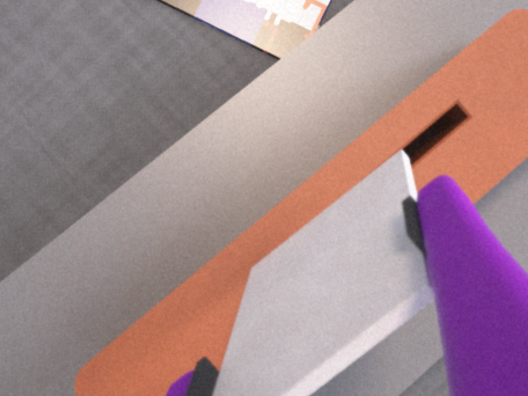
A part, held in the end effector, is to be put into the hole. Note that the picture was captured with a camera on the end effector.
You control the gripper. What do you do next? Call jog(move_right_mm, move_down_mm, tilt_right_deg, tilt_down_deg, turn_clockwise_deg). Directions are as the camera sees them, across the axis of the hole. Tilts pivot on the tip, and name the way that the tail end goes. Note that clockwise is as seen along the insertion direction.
jog(13.4, -9.0, 7, -19, 0)
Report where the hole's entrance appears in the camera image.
(392, 169)
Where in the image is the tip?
(329, 213)
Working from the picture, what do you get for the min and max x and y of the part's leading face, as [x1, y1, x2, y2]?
[251, 148, 408, 275]
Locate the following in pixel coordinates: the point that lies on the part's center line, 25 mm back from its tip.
(325, 256)
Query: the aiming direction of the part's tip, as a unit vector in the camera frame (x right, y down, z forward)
[0.00, -0.20, 0.98]
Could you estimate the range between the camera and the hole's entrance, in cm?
19.7 cm
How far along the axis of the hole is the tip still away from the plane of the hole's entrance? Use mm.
Unclear from nearly end-on: roughly 0 to 17 mm. A look from the side would help.
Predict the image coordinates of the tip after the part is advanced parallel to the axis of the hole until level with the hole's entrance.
(325, 214)
